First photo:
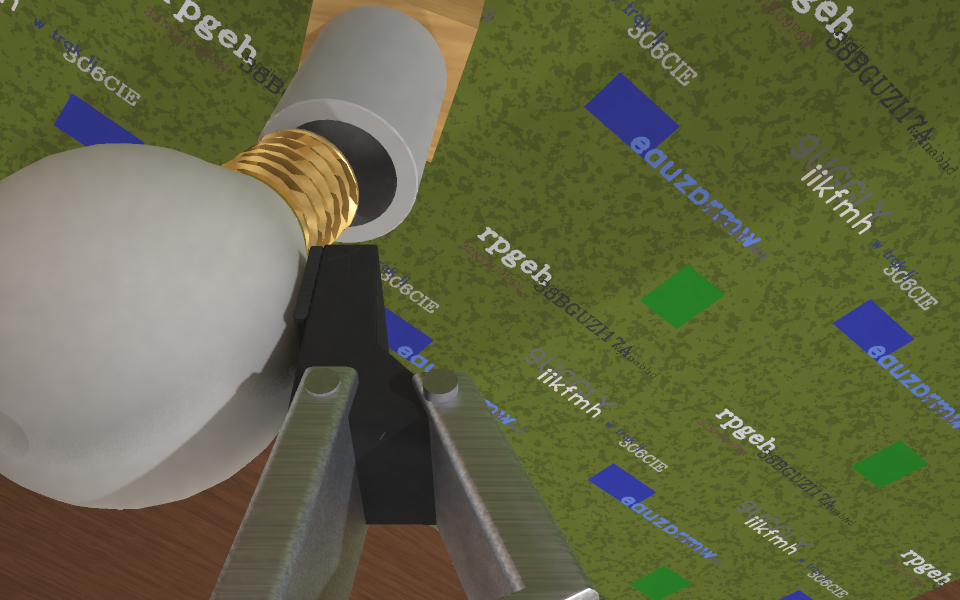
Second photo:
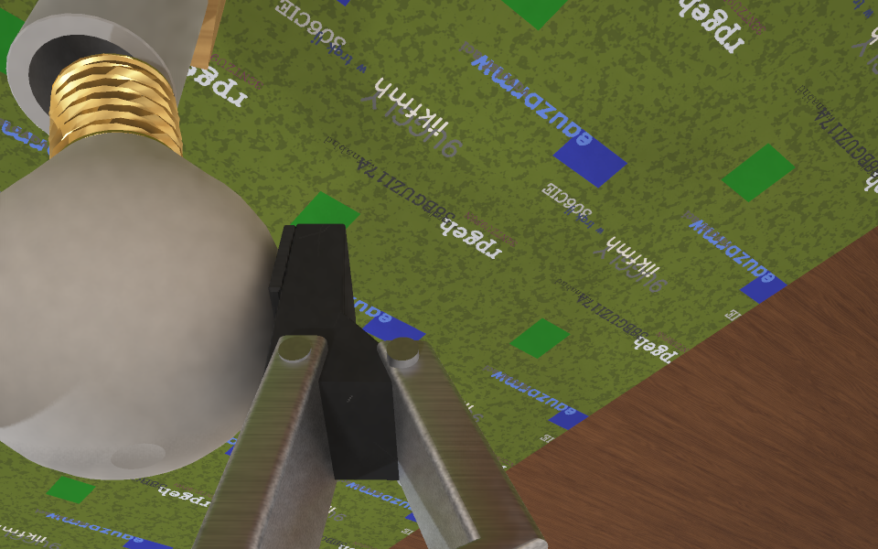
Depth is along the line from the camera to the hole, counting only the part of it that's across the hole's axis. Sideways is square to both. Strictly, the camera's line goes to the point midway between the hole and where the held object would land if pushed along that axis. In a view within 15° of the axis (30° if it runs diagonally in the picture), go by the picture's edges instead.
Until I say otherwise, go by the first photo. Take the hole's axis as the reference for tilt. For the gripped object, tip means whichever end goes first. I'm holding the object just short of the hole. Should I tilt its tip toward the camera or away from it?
Toward the camera.

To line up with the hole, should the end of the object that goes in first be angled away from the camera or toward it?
toward

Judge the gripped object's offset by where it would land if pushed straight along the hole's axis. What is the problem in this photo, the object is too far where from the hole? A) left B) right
A

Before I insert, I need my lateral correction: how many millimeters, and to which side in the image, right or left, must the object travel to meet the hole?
5.0 mm, right

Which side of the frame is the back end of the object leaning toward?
Left

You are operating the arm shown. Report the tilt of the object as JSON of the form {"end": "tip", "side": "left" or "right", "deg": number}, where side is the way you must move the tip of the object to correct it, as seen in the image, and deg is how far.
{"end": "tip", "side": "left", "deg": 14}
